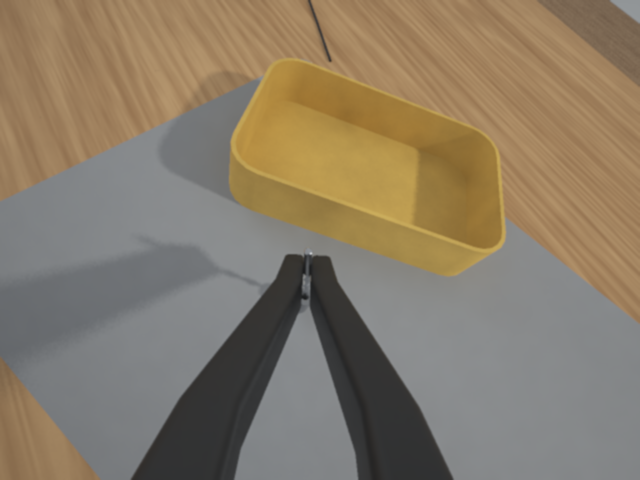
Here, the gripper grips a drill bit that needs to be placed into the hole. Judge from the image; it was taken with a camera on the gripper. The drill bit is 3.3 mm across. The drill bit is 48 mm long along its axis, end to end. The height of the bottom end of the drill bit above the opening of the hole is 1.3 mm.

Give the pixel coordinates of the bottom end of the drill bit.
(306, 293)
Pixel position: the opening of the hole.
(305, 296)
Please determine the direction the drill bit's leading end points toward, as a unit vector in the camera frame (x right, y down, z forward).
[-0.04, 0.49, 0.87]
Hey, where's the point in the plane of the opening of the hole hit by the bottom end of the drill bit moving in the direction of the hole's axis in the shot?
(305, 293)
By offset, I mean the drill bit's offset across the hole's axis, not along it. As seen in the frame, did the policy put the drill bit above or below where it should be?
Above
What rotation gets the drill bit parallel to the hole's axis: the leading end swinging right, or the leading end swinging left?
Left
